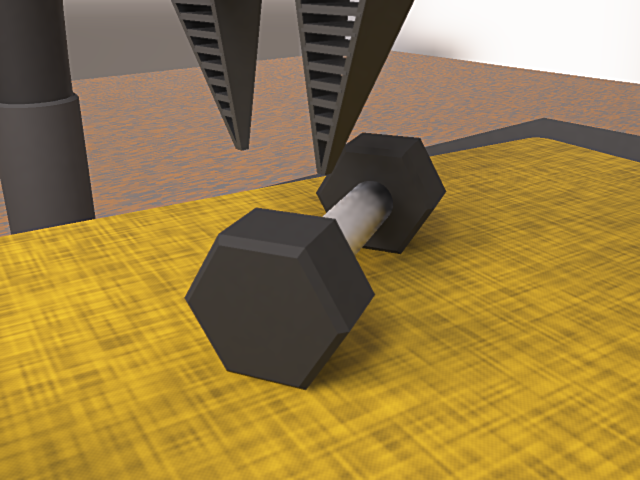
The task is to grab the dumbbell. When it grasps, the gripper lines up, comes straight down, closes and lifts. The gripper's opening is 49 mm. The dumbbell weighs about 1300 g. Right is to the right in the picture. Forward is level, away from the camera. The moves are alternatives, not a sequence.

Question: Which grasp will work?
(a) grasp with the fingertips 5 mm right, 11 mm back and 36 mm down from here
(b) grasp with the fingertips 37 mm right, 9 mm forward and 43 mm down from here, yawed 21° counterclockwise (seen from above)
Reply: (b)

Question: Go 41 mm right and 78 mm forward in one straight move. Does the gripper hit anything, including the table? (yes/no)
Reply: no

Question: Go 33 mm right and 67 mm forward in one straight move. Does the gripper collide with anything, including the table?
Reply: No.

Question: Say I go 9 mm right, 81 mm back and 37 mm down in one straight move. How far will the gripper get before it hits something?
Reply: About 27 mm
